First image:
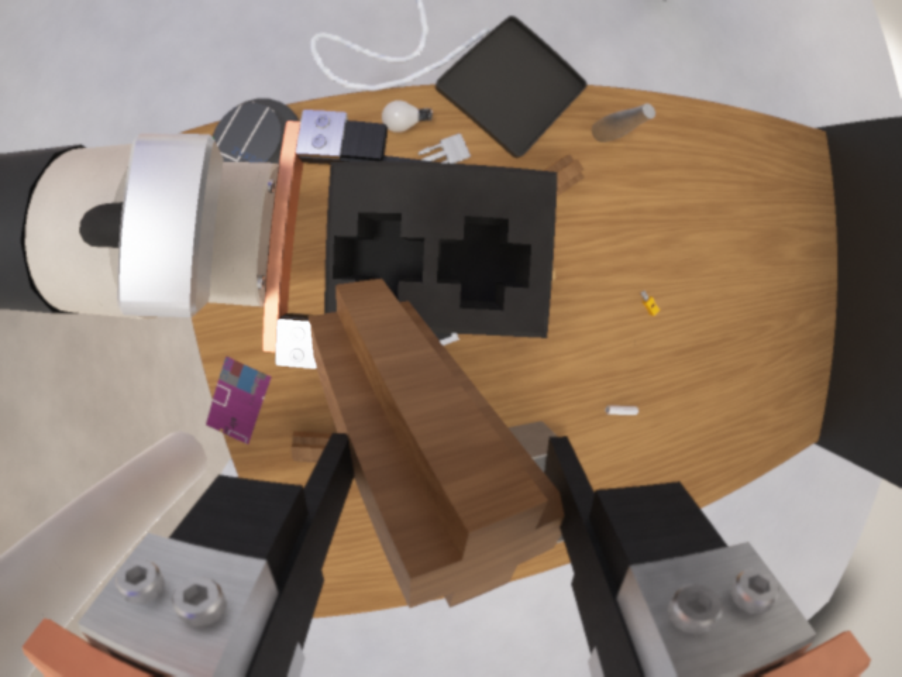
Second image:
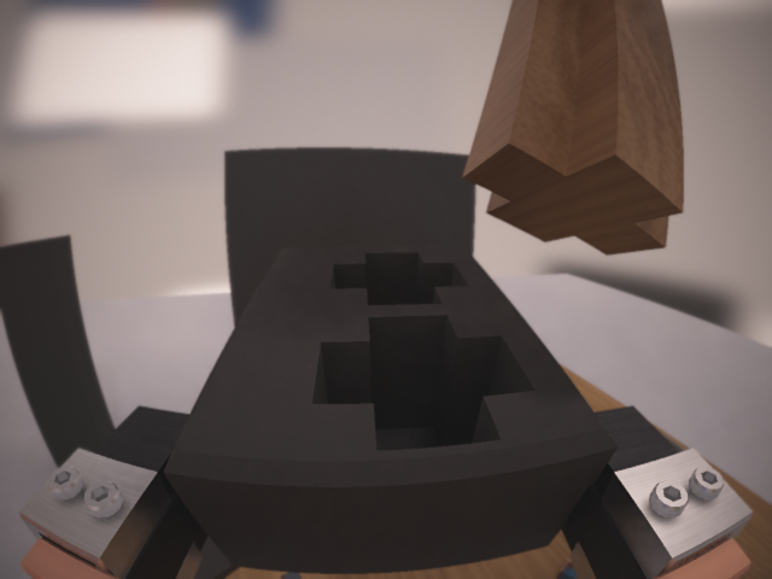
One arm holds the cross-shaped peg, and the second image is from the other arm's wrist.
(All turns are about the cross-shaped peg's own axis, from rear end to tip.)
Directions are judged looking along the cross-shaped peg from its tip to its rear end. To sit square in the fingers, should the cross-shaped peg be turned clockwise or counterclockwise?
clockwise
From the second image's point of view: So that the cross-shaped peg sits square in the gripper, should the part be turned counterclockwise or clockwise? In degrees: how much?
clockwise, 5°
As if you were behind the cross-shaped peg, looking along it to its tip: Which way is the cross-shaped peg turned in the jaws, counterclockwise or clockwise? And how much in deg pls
clockwise, 5°
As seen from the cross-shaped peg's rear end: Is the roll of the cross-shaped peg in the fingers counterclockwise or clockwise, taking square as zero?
clockwise
